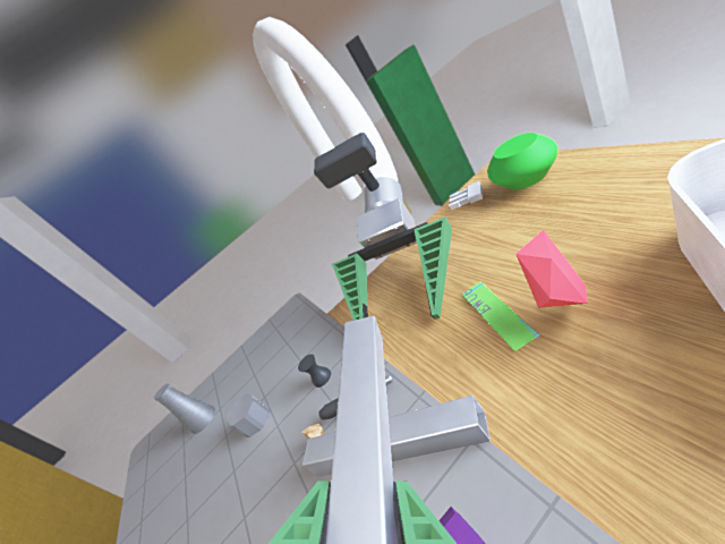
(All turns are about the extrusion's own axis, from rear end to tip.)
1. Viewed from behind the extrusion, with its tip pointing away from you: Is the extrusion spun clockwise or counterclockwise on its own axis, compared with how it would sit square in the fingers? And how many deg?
Counterclockwise, 16°
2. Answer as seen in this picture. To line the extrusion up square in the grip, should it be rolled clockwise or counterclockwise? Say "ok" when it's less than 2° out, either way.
Clockwise
